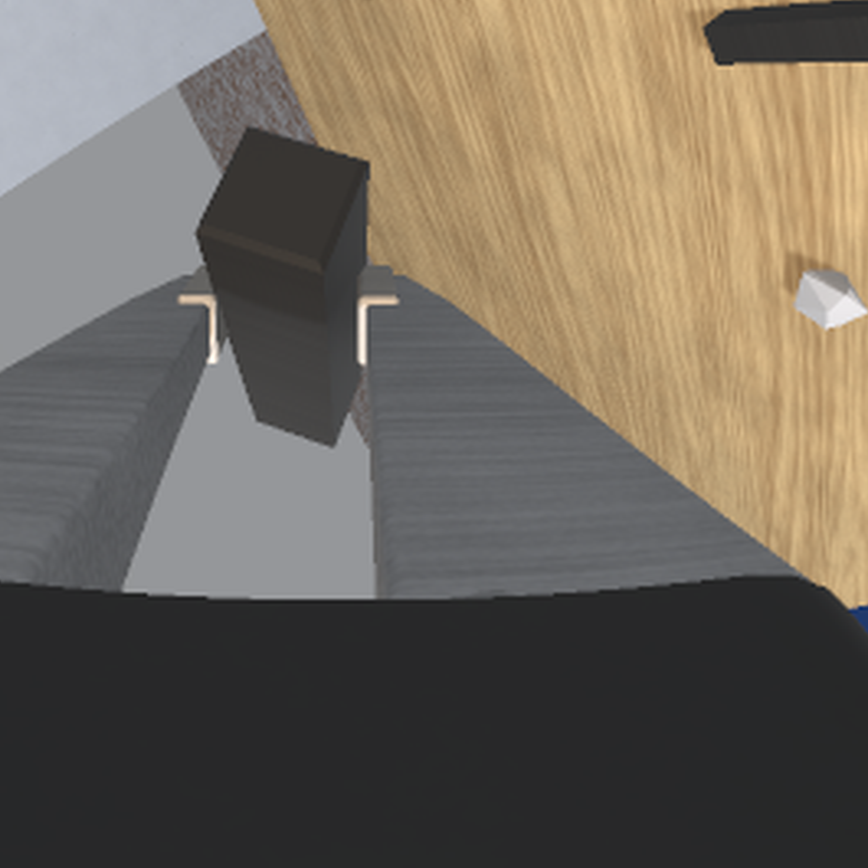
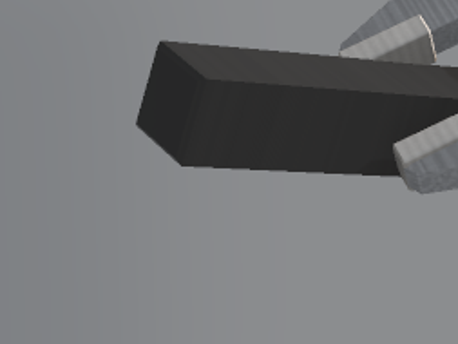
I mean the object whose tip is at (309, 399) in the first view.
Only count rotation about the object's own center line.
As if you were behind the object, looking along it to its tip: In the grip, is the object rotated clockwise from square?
Yes

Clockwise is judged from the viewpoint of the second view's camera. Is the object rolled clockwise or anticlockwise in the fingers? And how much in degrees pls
Anticlockwise, 19°

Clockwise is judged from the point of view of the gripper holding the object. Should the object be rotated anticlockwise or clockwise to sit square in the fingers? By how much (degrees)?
Anticlockwise, 19°

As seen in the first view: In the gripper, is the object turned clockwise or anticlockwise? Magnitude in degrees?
Clockwise, 19°

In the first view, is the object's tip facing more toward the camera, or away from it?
Away
